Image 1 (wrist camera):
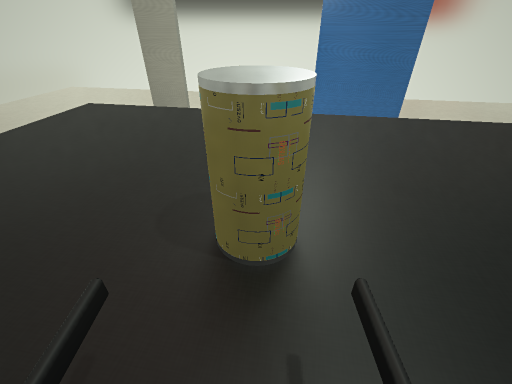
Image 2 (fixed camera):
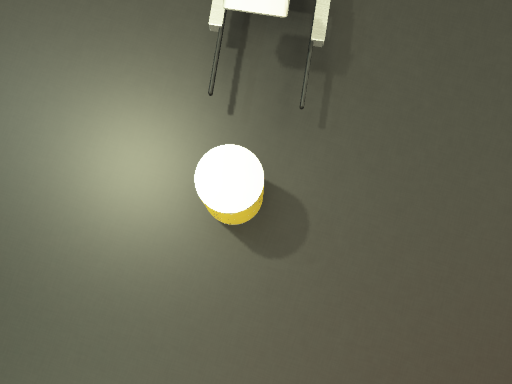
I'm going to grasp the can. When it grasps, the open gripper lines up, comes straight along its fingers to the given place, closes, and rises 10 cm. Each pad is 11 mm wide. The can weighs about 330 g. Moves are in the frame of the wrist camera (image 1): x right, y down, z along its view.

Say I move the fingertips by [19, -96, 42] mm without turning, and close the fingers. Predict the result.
It's held firmly, and lifts cleanly.
